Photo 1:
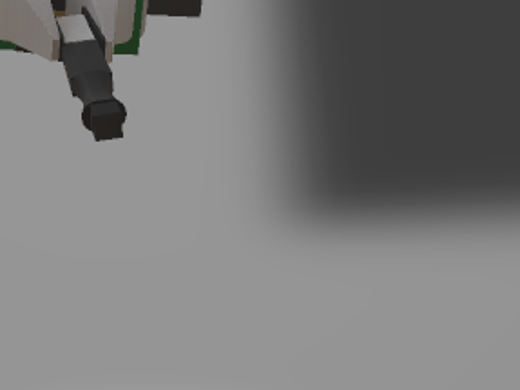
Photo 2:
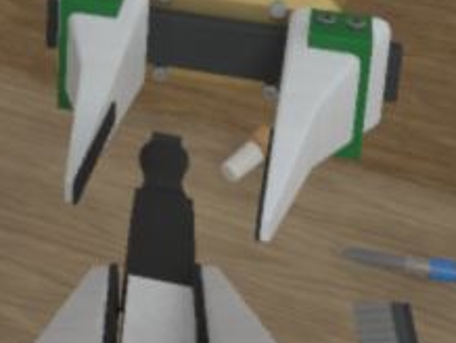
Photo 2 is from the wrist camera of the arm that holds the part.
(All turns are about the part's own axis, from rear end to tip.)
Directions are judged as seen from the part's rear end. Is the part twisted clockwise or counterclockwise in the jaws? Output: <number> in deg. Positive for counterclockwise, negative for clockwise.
-11
